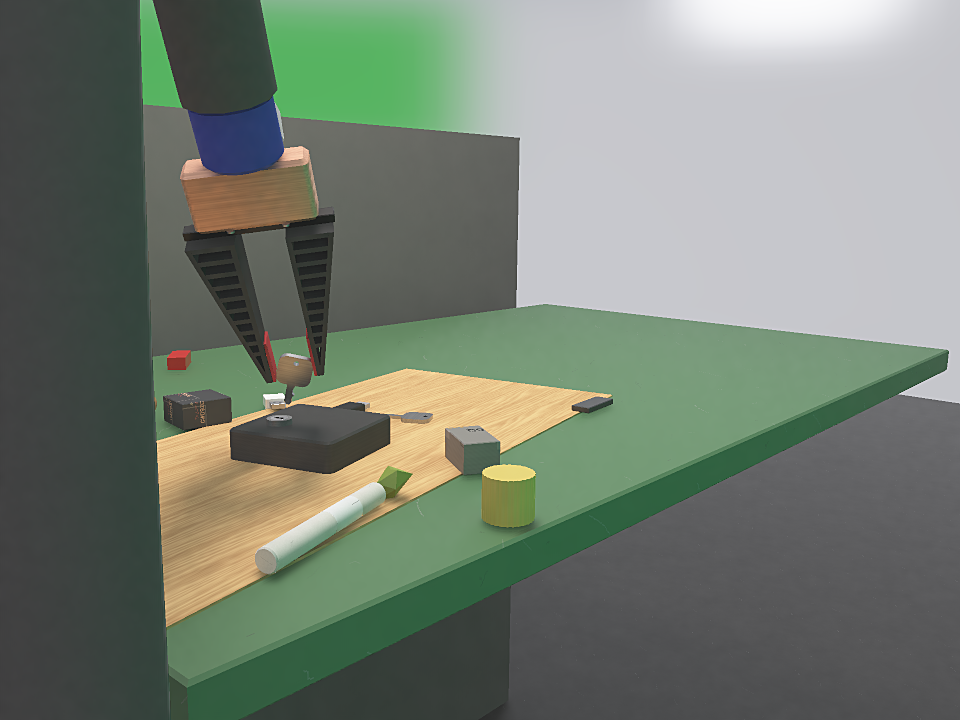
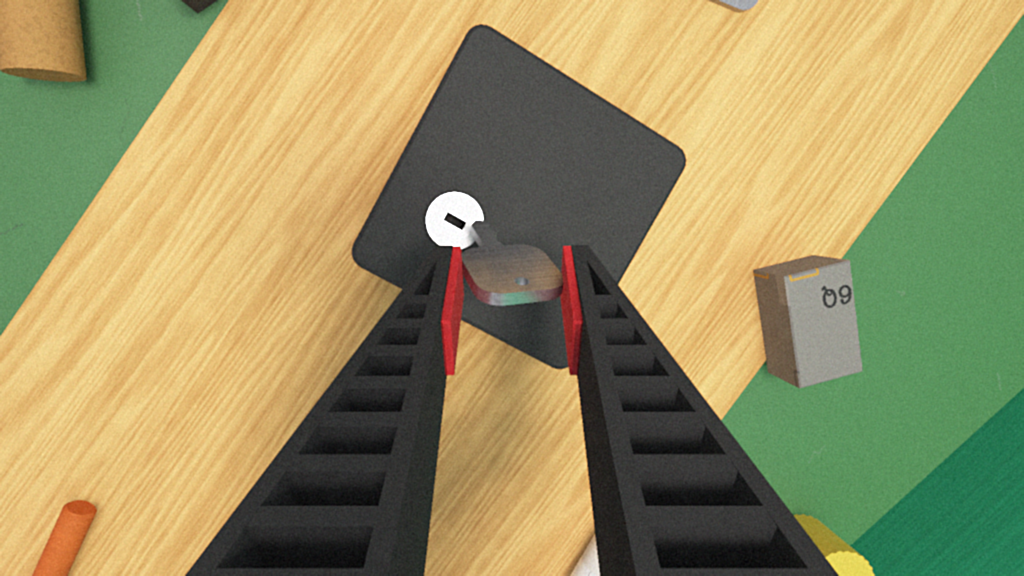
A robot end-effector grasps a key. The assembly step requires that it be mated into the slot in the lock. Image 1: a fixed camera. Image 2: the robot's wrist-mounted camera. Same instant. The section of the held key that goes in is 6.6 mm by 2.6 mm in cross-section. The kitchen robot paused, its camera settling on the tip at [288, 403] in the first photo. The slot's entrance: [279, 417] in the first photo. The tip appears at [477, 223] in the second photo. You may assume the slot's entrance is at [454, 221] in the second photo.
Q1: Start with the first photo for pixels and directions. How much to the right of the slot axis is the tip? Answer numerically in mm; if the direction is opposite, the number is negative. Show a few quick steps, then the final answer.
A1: Tip at [288, 403], slot at [279, 417]
Gap along the axis ≈ 10.9 mm
Pushed straight in, it lands at [288, 417]
Its miss has a component of 9.1 px right
Scale that way ≈ 1.4 px/mm
Offset = 9.1 / 1.4 = 6.5 mm
Answer: +6.5
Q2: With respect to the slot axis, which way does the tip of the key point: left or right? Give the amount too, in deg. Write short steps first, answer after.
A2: Tip at [288, 403]
30 mm back along its center line: [294, 370]
If it were straight, that would be at [286, 363]
The difference has a component of 7.6 px right
At about 1.42 px/mm, that's 7.6 / 1.42 = 5.4 mm
Its back end leans asin(5.4 / 30) = 10° that way, so its tip points left
Answer: left, 10°
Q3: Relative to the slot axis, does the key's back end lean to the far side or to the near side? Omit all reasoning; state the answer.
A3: near side
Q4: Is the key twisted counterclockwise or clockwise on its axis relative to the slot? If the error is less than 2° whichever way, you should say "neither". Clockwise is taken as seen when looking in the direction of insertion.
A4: counterclockwise
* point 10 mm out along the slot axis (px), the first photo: [278, 404]
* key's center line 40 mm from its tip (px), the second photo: [524, 291]
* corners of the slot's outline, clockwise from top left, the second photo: [447, 211], [467, 222], [462, 231], [442, 220]
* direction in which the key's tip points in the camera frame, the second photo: [-0.34, -0.52, 0.78]
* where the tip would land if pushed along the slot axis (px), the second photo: [475, 222]
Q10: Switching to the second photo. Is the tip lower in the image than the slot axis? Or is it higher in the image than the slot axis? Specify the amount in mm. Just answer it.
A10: lower, 0.4 mm
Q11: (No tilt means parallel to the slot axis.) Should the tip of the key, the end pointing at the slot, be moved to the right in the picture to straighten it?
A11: Yes
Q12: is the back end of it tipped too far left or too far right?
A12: right
